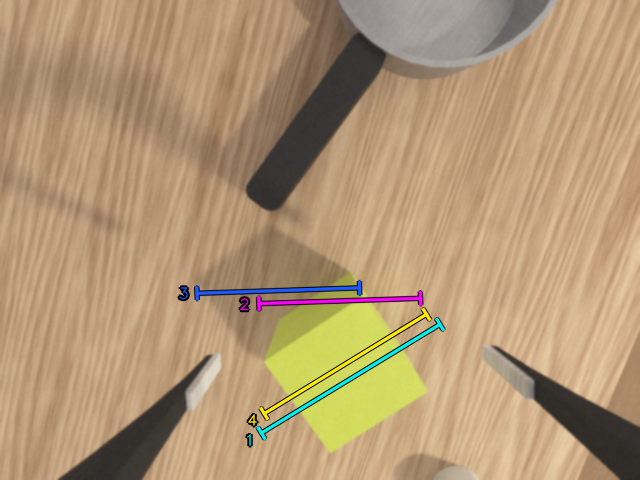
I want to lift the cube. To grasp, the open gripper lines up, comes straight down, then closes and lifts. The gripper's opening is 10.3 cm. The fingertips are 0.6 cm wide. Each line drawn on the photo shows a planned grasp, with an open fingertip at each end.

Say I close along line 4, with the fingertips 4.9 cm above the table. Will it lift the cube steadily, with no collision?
Yes

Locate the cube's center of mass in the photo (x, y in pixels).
[342, 349]
